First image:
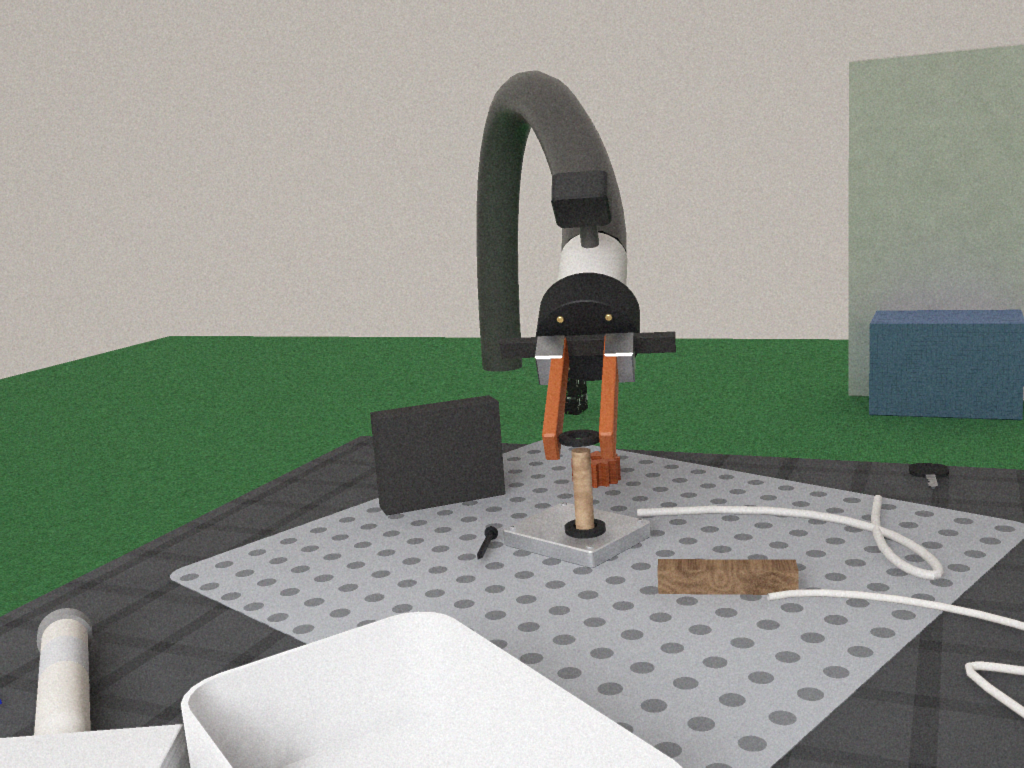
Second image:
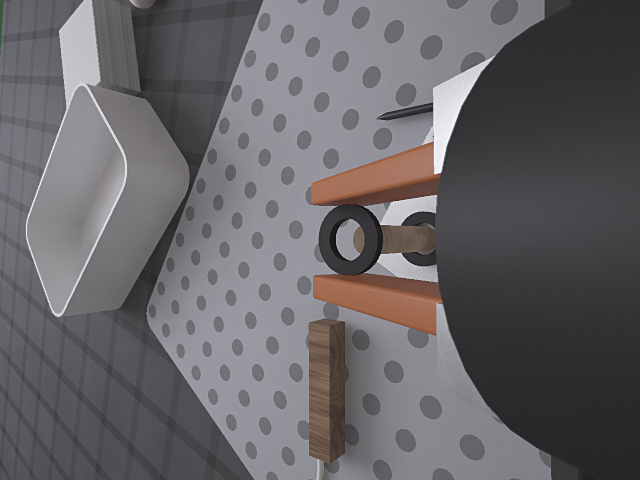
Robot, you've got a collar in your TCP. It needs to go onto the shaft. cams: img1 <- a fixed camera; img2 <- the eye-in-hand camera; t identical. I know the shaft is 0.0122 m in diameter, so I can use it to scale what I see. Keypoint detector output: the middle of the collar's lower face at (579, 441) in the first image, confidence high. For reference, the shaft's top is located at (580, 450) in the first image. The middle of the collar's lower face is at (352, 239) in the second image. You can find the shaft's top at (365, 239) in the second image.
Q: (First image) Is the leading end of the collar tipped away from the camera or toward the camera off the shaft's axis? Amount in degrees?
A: 0.0°

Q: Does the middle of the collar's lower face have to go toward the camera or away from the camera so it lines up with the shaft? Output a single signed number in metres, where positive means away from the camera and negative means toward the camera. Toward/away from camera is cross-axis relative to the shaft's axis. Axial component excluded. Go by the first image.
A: 0.0018

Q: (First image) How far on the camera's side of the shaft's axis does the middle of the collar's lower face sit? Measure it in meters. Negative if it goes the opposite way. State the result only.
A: 0.0018

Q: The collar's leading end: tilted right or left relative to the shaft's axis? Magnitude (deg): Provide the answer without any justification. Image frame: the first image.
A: 0.0°
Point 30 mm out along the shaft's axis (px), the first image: (578, 405)
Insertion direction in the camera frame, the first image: [0.07, 0.98, 0.21]
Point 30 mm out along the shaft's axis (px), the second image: (318, 240)
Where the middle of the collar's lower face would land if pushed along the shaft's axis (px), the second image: (361, 239)
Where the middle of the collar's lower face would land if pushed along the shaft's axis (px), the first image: (580, 451)

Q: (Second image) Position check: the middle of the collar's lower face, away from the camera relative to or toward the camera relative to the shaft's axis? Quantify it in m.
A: Away, 0.0018 m

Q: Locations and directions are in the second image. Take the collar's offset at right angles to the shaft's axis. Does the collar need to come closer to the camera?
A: Yes.
